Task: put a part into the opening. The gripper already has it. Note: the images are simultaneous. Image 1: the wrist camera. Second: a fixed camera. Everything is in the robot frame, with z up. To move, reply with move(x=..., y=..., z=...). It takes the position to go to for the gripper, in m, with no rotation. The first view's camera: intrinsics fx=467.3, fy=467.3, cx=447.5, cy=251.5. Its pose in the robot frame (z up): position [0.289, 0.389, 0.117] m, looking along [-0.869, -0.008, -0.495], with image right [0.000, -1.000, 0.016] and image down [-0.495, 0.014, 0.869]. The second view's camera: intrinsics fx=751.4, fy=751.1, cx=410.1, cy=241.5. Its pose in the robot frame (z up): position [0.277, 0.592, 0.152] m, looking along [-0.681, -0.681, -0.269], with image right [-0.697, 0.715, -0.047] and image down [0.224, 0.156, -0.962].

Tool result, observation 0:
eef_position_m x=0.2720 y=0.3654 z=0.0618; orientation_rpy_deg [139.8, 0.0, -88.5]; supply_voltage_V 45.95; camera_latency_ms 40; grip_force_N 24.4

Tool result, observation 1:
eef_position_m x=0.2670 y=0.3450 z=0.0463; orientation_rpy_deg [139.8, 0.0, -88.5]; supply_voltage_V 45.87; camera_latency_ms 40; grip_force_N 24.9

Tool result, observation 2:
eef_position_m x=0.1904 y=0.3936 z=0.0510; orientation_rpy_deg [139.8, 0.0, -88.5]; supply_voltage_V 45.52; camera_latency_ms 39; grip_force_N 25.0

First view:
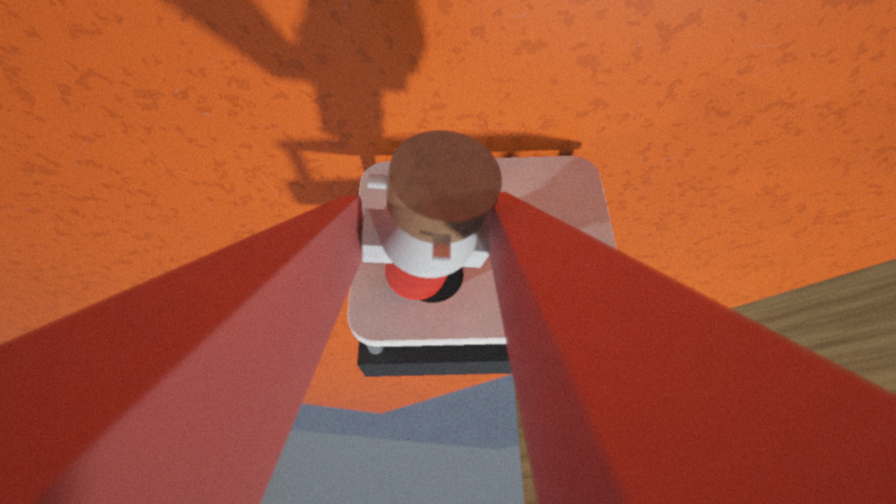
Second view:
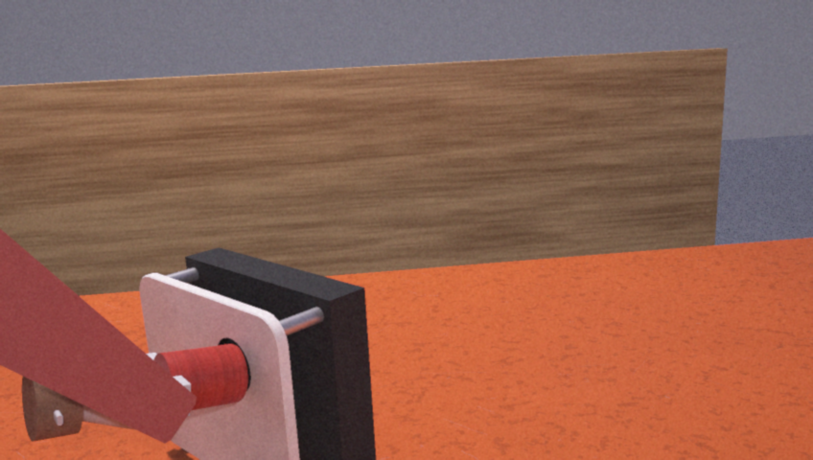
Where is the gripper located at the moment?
x=0.1904 y=0.3936 z=0.0510
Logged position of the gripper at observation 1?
x=0.2670 y=0.3450 z=0.0463
